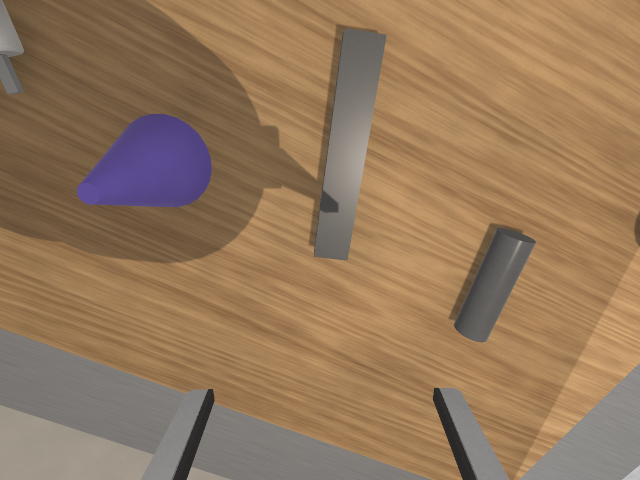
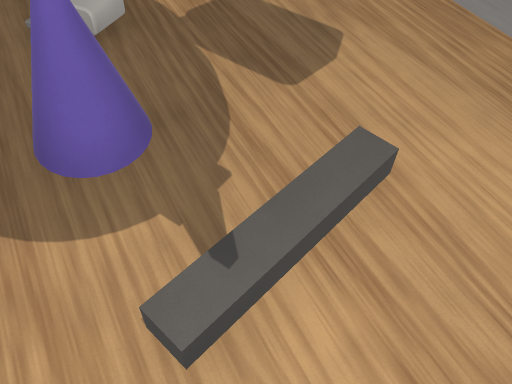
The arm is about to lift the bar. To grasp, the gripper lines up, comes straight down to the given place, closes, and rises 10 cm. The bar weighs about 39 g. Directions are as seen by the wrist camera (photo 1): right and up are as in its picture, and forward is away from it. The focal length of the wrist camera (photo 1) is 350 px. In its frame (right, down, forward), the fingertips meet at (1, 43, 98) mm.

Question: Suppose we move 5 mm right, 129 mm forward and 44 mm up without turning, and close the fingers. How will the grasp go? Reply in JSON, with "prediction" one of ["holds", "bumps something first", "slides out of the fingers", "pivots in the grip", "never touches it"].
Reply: {"prediction": "holds"}

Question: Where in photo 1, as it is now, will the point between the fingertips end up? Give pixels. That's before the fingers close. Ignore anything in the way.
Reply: (329, 237)

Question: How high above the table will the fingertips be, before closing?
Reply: 6 mm

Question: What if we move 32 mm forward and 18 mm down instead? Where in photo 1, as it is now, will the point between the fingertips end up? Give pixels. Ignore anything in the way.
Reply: (322, 402)

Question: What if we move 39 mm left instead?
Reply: (182, 393)

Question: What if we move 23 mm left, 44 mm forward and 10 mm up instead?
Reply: (266, 320)

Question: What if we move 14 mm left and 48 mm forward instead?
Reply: (289, 343)

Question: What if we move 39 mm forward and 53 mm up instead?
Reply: (322, 214)

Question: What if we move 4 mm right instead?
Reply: (339, 393)

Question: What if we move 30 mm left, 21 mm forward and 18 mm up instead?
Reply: (233, 313)
